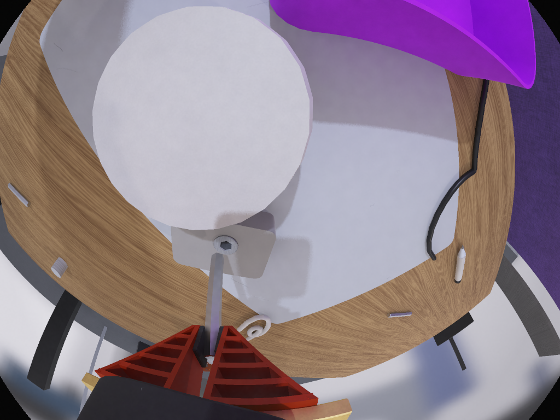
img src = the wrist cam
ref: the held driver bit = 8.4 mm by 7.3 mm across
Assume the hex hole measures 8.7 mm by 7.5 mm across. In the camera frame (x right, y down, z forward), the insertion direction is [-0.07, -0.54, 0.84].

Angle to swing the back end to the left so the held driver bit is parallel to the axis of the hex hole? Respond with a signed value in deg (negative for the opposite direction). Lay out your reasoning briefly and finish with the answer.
Leading end at (217, 256)
50 mm back along its center line: (213, 328)
If it were straight, that would be at (204, 327)
The difference has a component of 8.9 px to the right
At about 2.03 px/mm, that's 8.9 / 2.03 = 4.4 mm
Its back end leans asin(4.4 / 50) = 5° that way, so its leading end points to the left
Final answer: 5

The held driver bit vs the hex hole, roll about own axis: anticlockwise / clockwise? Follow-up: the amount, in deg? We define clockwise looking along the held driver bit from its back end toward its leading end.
18° anticlockwise
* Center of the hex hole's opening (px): (225, 246)
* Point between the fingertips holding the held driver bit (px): (215, 335)
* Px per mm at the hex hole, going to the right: 1.5

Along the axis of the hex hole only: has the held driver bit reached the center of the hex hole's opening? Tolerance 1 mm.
No
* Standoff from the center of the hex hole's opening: 9.3 mm
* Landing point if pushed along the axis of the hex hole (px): (220, 246)
